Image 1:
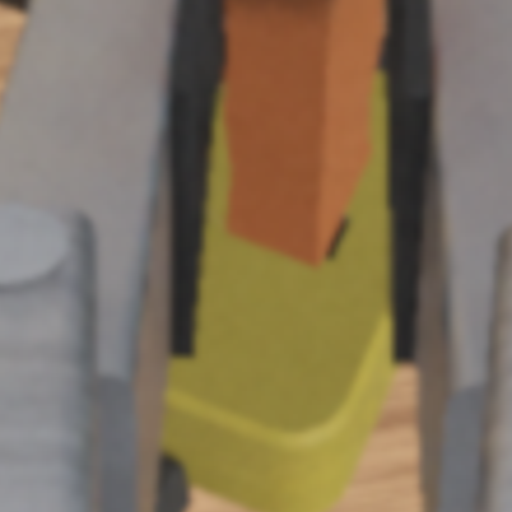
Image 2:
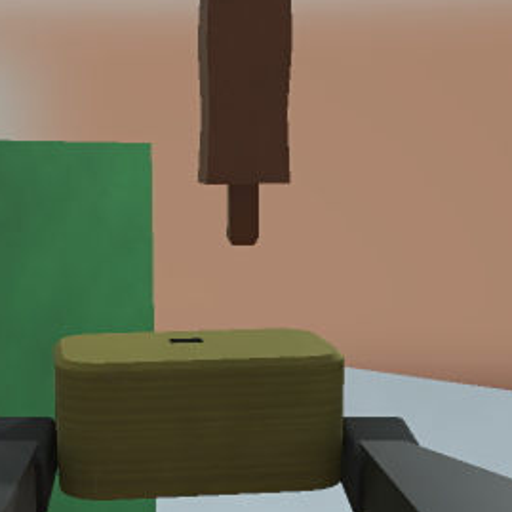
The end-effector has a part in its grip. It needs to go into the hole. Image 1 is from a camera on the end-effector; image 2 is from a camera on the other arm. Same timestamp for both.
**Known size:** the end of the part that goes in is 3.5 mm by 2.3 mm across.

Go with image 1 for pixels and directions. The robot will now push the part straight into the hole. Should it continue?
No. Move the part 2 mm right and 7 mm farther from the camera. Then guide it straight in.
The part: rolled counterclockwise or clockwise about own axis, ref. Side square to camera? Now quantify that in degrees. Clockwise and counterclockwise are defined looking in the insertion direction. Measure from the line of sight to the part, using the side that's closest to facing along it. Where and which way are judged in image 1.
Unclear from this view: somewhere between 39 degrees clockwise and 11 degrees clockwise. I'd look again from closer, or from another side.
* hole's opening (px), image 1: (325, 233)
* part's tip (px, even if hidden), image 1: (297, 241)
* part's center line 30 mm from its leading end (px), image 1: (304, 26)
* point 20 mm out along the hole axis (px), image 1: (332, 106)
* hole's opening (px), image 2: (186, 340)
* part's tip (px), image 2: (242, 244)
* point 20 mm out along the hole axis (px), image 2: (185, 177)
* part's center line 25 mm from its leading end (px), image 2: (244, 32)
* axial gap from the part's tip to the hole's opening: 12 mm
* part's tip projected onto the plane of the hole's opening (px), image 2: (241, 338)
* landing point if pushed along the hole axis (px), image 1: (295, 309)
